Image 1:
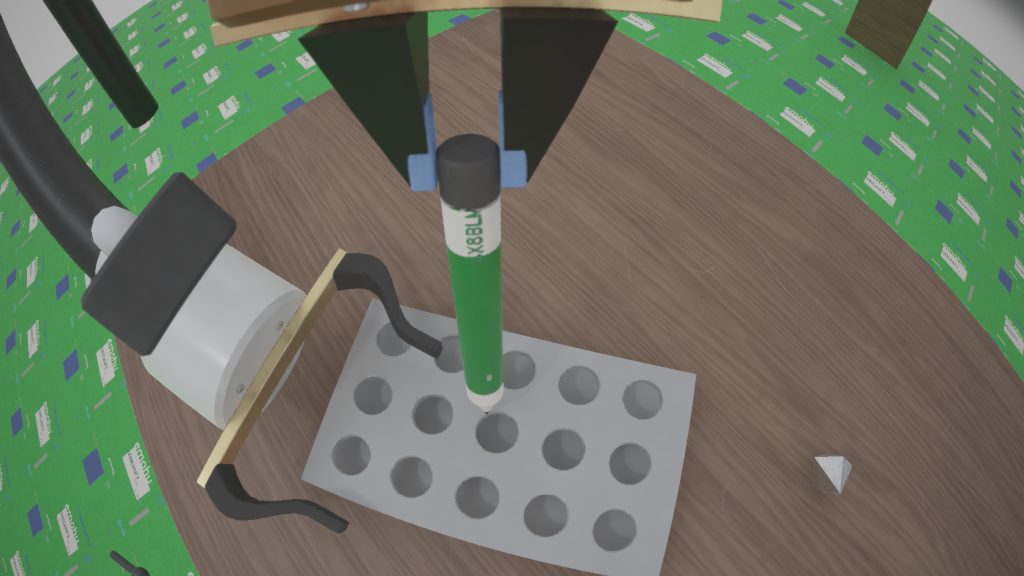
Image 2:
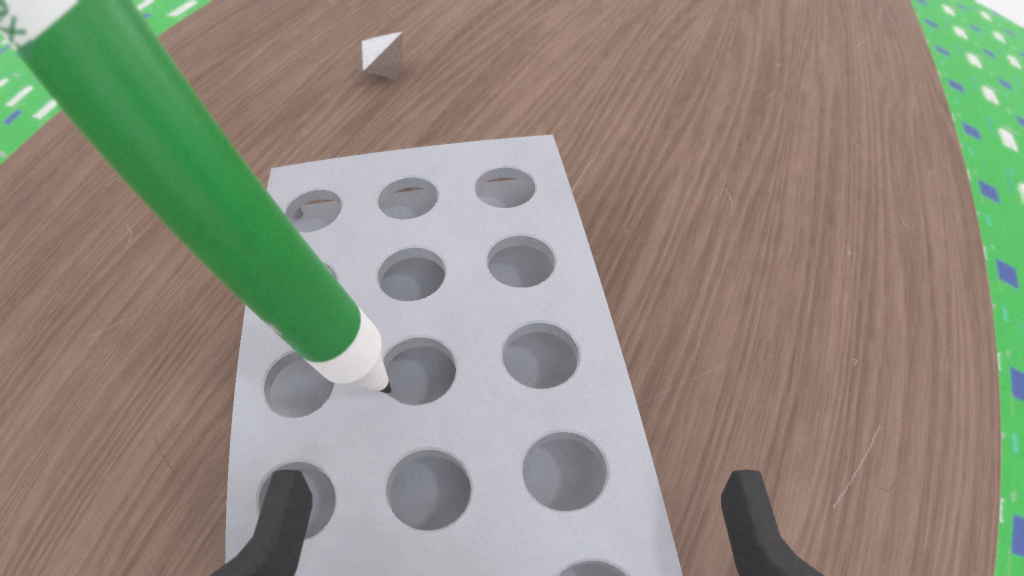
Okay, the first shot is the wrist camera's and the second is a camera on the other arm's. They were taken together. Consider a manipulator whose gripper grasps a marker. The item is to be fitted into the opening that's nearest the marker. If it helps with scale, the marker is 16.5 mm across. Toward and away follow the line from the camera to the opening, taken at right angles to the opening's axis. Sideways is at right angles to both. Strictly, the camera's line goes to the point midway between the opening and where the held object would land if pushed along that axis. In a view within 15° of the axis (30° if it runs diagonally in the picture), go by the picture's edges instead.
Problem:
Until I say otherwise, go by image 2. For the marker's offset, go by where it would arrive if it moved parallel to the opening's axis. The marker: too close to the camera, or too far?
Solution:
Too close
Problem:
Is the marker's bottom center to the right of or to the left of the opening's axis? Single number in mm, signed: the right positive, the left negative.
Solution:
-9.1
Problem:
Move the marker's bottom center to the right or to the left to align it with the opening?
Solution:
Right
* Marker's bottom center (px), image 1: (486, 412)
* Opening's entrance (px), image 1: (496, 432)
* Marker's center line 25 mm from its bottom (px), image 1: (484, 388)
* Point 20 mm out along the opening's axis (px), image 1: (494, 424)
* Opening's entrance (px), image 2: (417, 368)
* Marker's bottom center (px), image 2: (388, 390)
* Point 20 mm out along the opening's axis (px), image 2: (406, 328)
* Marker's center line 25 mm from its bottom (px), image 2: (344, 346)
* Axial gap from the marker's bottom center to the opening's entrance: 2.7 mm
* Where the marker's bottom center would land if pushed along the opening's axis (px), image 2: (390, 395)
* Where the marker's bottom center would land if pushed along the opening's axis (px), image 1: (487, 413)
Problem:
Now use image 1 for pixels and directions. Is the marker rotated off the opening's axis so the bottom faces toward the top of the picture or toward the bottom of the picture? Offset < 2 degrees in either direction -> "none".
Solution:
Down
